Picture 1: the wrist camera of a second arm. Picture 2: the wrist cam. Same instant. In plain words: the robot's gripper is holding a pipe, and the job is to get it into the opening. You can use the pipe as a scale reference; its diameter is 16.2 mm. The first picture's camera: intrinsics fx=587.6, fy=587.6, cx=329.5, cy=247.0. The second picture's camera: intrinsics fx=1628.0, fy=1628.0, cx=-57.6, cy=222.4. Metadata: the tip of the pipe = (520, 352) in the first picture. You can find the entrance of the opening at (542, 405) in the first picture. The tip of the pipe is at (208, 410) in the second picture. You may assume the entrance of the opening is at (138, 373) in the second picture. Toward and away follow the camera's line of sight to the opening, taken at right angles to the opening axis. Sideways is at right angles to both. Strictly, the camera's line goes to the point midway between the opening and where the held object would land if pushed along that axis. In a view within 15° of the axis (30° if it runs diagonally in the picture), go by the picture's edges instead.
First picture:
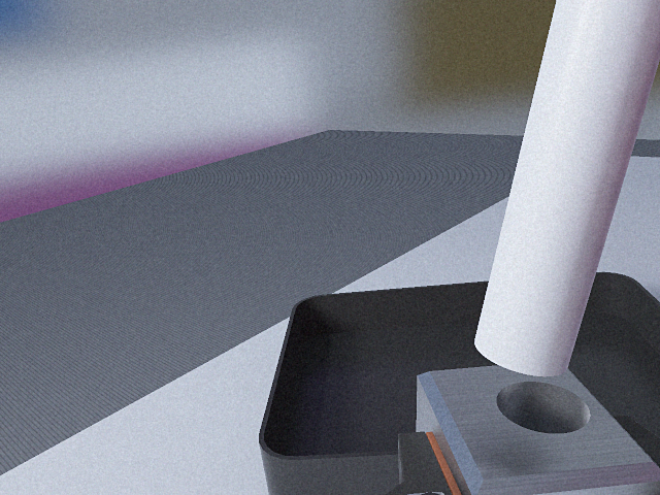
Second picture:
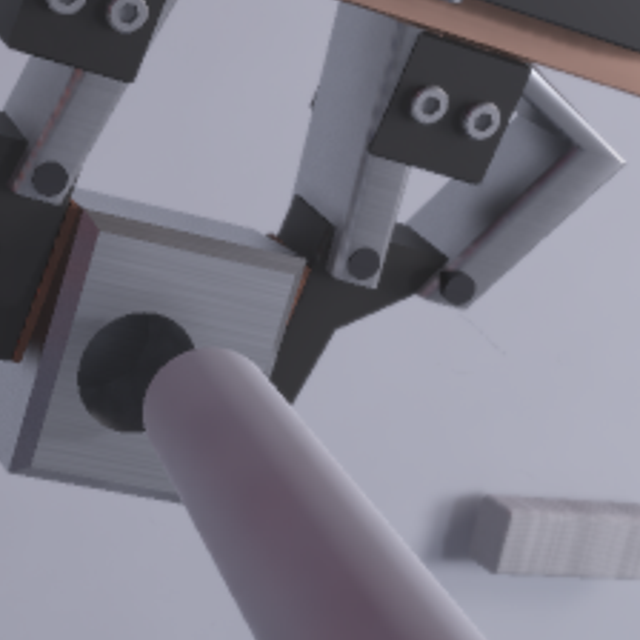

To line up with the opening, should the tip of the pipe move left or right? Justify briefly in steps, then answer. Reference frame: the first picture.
Tip at (520, 352), opening at (542, 405)
Gap along the axis ≈ 11.7 mm
Pushed straight in, it lands at (515, 408)
Its miss has a component of 26.3 px left
Scale that way ≈ 5.75 px/mm
Offset = 26.3 / 5.75 = 4.6 mm
Answer: right
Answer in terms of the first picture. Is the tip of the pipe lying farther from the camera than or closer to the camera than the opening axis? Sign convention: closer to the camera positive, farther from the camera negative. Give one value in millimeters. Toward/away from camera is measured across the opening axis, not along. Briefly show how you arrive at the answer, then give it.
The first picture: tip at (520, 352), opening at (542, 405)
The second picture: tip at (208, 410), opening at (138, 373)
Let g be the gap along the axis, d the offset away from the first picture's camera, and s the offset to the right in the first picture
s ≈ -4.6 mm
In the first picture it looks 8.5 mm out along the axis: 0.84 g + 0.55 d + 0.01 s = 8.5
In the second picture it looks -2.5 mm across the axis (down is positive): 1.0 d + 0.04 s = -2.5
Solving: g = 11.7 mm, d = -2.3 mm
Answer: 2.3
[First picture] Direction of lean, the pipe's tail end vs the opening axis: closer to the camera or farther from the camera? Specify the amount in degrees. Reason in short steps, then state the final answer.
If it were straight, the pipe would be seen about 61° from end-on
It's seen about 67° from end-on
Its tail end leans 67 - 61 = 6° farther from the camera, so its tip points closer to the camera
Answer: 6 deg farther
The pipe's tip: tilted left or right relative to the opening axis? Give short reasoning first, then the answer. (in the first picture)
Tip at (520, 352)
50 mm back along its center line: (598, 61)
If it were straight, that would be at (544, 58)
The difference has a component of 54.5 px right
At about 7.11 px/mm, that's 54.5 / 7.11 = 7.7 mm
Its tail end leans asin(7.7 / 50) = 9° that way, so its tip points left
Answer: left
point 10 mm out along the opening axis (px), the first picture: (546, 358)
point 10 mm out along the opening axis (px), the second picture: (165, 398)
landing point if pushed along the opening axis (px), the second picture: (173, 380)
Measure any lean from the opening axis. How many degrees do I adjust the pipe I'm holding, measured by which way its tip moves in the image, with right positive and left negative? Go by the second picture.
-10°
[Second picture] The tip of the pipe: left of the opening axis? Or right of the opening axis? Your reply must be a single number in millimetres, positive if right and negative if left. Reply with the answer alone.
5.0
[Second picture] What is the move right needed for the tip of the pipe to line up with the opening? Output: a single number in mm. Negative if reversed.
-5.0
